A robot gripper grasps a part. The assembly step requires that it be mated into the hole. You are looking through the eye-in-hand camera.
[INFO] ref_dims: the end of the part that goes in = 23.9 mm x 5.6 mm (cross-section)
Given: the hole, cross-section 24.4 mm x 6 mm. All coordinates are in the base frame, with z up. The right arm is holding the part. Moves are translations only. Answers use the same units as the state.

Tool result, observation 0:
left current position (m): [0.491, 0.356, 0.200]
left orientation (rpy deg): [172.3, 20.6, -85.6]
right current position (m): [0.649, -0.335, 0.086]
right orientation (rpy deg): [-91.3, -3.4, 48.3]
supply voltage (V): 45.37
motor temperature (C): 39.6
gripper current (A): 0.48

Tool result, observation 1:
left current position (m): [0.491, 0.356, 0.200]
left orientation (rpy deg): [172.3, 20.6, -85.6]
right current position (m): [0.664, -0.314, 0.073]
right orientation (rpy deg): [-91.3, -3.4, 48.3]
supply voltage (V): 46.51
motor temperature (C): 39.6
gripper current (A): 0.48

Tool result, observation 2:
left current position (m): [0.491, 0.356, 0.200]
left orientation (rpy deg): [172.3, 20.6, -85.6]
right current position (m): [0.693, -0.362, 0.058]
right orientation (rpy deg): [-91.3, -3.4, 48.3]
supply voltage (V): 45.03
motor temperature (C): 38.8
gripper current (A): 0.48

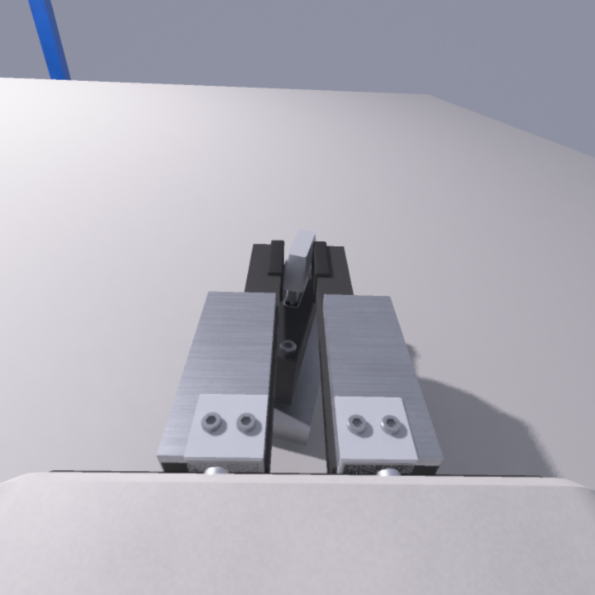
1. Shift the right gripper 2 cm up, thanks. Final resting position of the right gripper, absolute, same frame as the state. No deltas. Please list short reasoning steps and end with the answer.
Now at [0.693, -0.362, 0.058]
Move by [0.000, 0.000, 0.020]
x: 0.693 + 0.000 = 0.693
y: -0.362 + 0.000 = -0.362
z: 0.058 + 0.020 = 0.078
Answer: [0.693, -0.362, 0.078]

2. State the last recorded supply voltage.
45.03 V

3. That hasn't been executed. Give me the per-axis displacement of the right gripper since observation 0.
[0.044, -0.027, -0.028]
